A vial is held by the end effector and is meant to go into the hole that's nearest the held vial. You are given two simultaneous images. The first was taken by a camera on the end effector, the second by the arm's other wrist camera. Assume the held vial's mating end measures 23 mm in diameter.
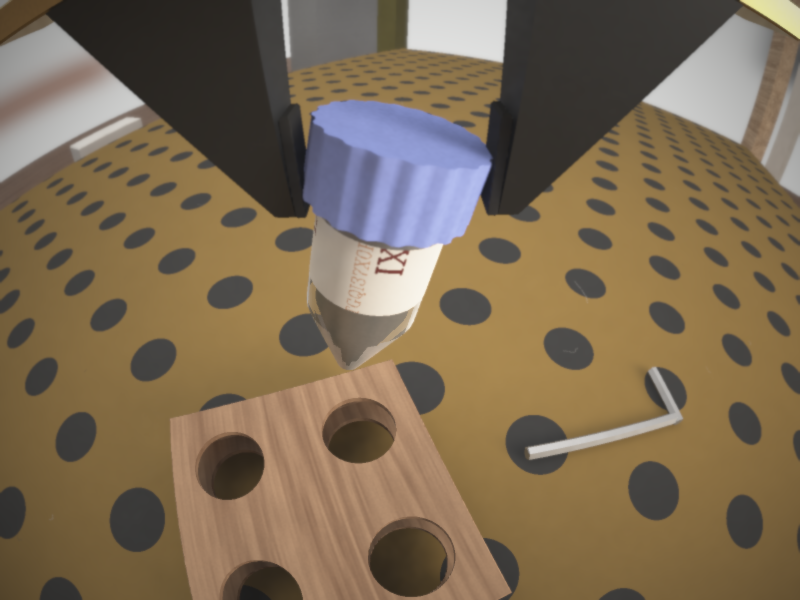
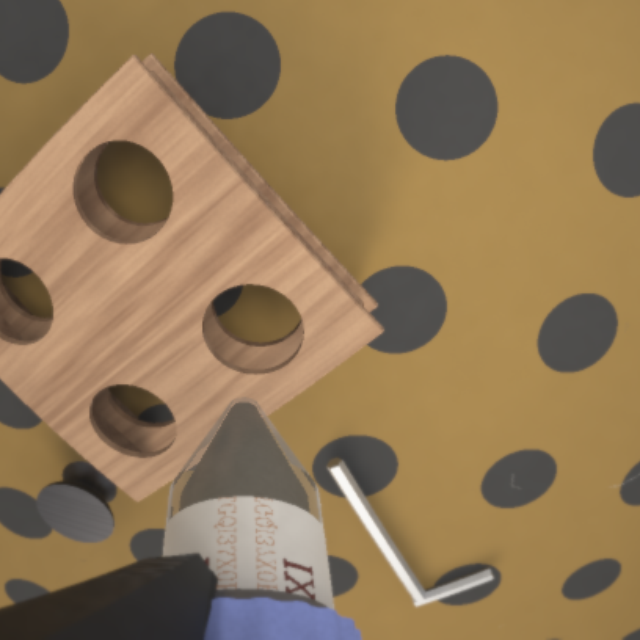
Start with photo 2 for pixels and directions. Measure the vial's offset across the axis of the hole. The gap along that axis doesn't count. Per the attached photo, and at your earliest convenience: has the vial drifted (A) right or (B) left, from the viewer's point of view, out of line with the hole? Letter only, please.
A
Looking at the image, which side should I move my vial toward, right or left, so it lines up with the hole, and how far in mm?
Left, 1.2 mm
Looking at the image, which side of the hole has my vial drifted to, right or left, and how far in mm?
Right, 1.2 mm
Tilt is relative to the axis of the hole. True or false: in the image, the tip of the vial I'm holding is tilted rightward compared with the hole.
False
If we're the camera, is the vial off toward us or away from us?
toward us
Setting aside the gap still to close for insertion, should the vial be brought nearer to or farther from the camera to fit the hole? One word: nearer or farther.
farther
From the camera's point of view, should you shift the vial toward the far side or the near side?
The far side
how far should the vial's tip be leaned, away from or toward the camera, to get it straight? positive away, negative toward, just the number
+10°
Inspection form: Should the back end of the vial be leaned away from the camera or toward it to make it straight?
The back end should be leaned 10° toward the camera.
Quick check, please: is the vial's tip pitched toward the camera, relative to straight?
Yes
